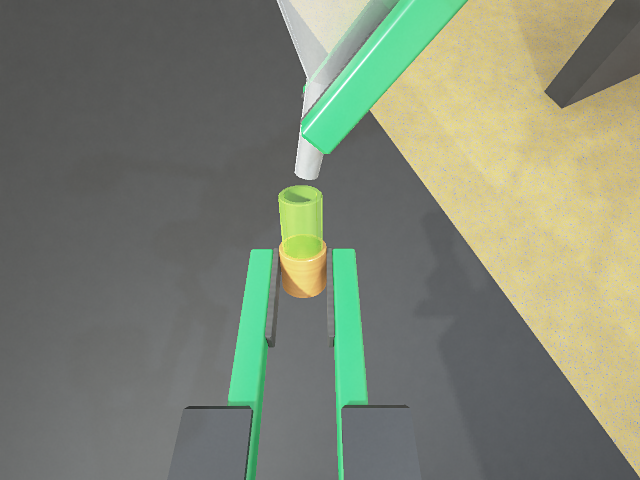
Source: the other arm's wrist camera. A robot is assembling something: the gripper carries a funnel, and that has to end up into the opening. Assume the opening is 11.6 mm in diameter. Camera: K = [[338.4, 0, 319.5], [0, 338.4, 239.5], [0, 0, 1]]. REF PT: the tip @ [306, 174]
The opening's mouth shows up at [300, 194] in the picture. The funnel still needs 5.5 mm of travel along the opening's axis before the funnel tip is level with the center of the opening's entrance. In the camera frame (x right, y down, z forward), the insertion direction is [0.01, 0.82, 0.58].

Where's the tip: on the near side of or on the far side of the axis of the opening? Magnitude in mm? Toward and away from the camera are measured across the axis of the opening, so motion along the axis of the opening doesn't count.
4.7 mm to the far side
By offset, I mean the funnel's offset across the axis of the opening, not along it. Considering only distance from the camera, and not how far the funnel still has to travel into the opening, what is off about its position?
It is too far from the camera
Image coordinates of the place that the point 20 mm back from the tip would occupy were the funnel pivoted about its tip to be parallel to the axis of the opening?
[304, 115]
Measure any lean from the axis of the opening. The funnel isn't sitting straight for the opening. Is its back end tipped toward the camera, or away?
Toward
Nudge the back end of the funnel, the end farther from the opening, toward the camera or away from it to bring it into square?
Away from it
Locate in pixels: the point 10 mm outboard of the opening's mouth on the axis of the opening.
[299, 167]
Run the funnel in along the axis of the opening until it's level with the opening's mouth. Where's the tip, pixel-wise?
[306, 188]
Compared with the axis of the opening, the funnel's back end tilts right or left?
right
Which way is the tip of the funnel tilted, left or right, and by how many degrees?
Left, 12 degrees
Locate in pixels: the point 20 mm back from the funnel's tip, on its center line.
[317, 117]
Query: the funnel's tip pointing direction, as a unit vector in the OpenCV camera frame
[-0.19, 0.79, 0.59]
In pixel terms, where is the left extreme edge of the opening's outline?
[283, 195]
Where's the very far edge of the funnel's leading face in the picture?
[306, 168]
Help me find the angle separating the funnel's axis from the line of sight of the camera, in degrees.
64
